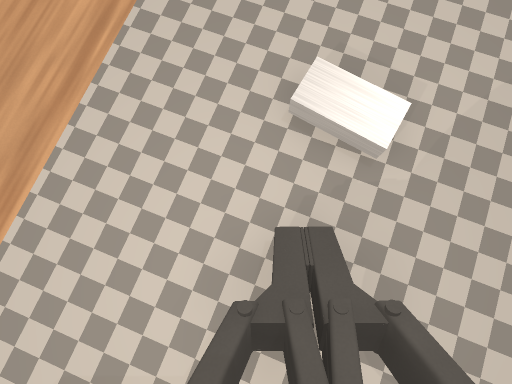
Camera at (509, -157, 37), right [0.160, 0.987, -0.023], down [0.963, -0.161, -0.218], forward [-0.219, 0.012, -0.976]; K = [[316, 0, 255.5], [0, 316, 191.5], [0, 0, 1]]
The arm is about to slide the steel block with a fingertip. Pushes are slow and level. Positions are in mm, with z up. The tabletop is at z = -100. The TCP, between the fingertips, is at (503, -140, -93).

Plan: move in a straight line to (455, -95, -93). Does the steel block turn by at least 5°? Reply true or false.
true
